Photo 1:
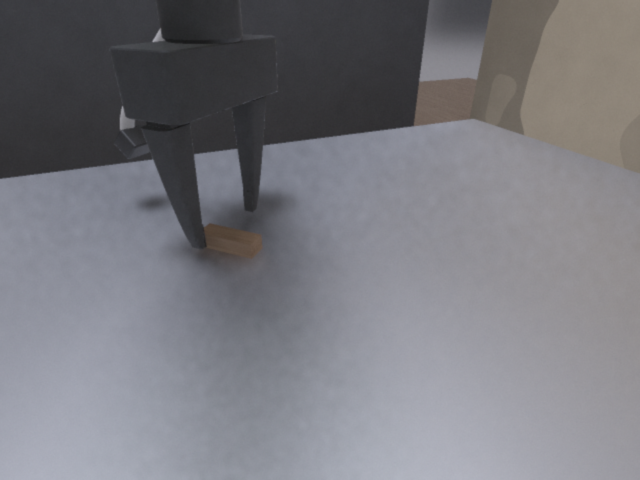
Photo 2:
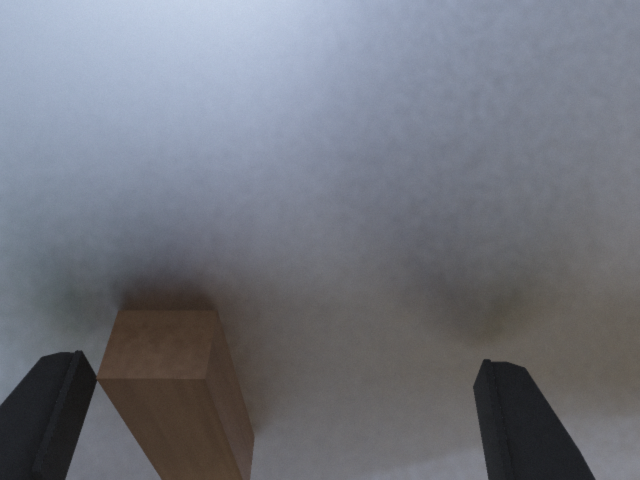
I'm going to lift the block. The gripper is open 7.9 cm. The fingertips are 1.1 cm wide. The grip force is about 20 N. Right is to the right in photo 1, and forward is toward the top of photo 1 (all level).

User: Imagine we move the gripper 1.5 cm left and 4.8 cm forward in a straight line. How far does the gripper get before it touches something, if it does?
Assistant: About 1.0 cm
